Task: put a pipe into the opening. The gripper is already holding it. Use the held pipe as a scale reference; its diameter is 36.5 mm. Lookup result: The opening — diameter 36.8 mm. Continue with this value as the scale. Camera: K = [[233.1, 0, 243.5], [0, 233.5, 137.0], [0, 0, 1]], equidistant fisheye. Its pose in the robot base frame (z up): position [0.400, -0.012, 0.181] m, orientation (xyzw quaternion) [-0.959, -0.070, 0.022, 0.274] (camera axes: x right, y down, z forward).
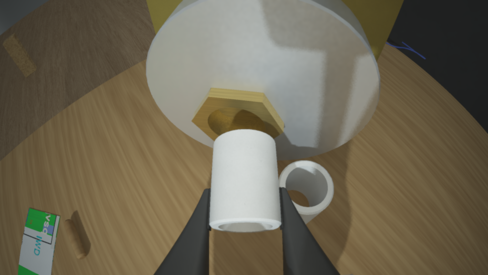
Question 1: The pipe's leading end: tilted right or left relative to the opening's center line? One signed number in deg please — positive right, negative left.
-9

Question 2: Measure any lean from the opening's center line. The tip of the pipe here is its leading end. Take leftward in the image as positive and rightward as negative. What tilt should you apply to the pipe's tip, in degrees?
-9°

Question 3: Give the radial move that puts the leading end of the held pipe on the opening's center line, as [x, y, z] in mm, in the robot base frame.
[-7.2, 0.0, -0.1]

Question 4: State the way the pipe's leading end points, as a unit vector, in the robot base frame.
[-0.16, 0.99, -0.01]

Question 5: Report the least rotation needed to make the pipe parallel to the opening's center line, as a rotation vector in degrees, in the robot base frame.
[0, 0, -9]
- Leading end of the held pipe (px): (244, 146)
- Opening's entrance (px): (236, 126)
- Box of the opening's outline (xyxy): [207, 107, 265, 141]
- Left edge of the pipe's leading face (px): (213, 145)
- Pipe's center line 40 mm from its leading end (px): (245, 213)
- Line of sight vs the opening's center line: 56°

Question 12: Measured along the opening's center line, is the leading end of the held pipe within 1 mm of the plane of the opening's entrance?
No
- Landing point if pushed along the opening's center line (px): (247, 127)
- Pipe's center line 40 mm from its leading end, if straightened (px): (233, 212)
